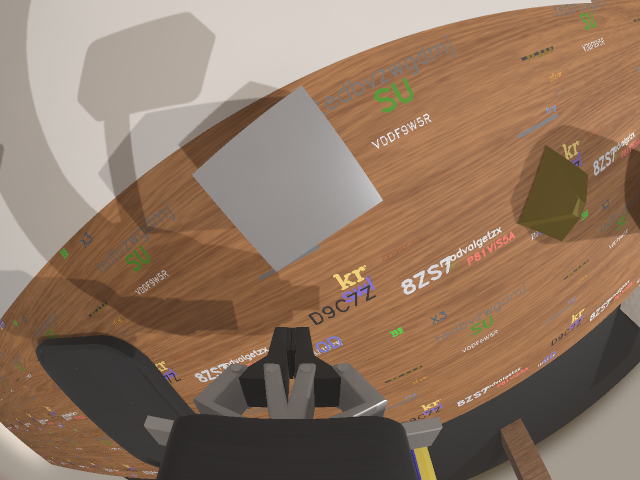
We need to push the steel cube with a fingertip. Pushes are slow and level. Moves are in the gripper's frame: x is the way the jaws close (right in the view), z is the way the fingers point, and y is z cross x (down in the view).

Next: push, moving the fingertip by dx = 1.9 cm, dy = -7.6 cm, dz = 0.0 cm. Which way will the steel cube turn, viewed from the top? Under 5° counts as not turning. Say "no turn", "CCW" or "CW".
CCW

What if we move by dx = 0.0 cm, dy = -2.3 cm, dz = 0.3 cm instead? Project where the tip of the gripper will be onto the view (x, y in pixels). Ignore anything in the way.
(290, 305)

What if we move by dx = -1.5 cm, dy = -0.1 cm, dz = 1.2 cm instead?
(267, 325)
